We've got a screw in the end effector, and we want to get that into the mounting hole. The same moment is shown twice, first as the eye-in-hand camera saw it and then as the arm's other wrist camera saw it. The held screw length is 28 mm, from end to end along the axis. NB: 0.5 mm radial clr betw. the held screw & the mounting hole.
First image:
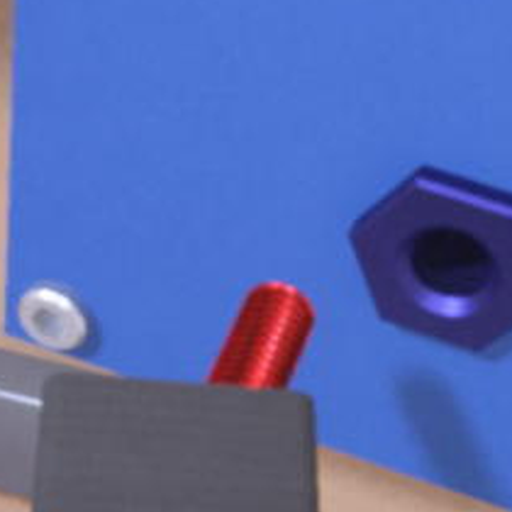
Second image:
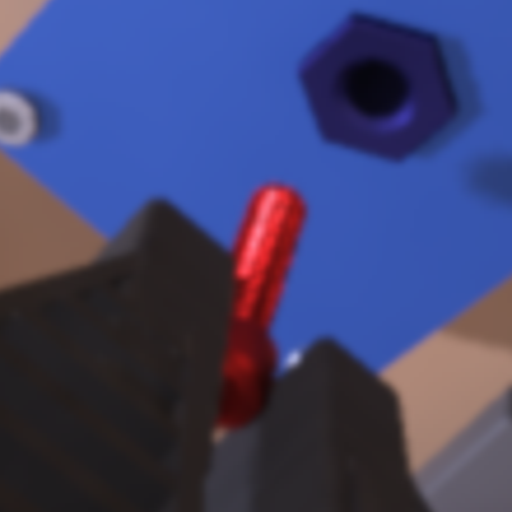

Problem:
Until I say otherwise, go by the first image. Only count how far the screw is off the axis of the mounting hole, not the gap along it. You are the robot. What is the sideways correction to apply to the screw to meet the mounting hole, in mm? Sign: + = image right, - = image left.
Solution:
+10.7 mm
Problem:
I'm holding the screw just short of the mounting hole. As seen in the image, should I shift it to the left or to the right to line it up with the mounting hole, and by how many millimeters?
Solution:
To the right, 10.7 mm
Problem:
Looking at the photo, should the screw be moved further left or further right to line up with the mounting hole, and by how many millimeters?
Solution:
Further right, 10.7 mm
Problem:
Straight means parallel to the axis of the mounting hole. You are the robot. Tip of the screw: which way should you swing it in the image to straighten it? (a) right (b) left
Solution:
a
